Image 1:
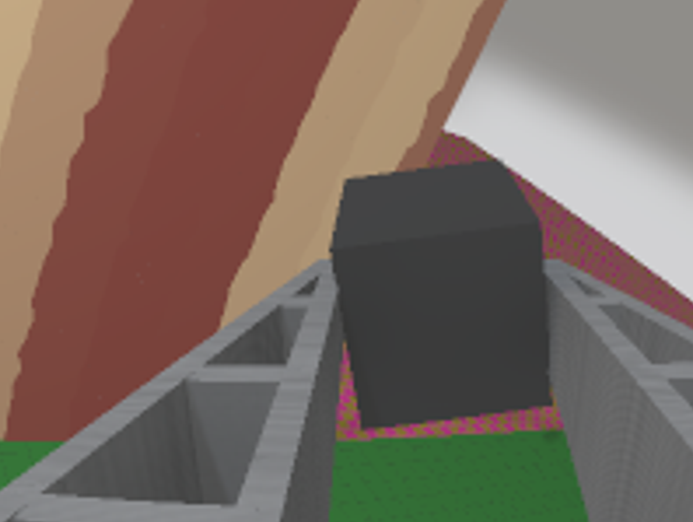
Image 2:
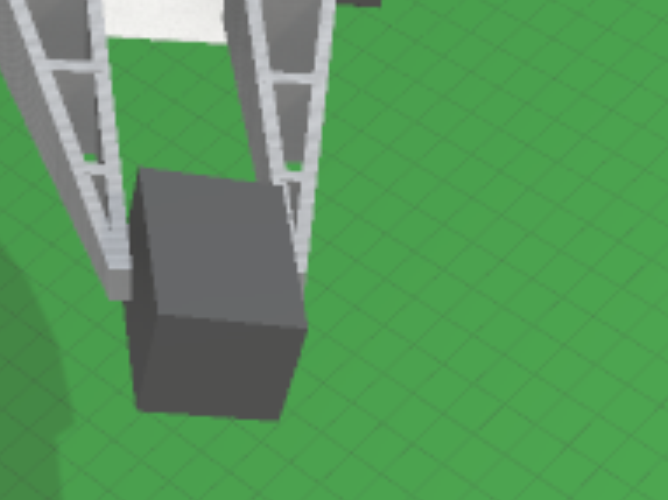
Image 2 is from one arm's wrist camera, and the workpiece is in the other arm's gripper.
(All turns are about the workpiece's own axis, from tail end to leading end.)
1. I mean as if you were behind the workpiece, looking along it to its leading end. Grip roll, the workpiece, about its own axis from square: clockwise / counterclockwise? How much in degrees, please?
counterclockwise, 8 degrees
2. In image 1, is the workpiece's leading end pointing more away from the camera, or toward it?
away
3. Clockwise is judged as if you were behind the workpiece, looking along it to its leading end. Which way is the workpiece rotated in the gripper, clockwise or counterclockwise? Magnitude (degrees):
counterclockwise, 8 degrees
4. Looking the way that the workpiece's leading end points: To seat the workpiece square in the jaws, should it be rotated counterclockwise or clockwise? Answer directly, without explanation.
clockwise
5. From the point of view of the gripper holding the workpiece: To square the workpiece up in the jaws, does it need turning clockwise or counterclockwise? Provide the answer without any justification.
clockwise
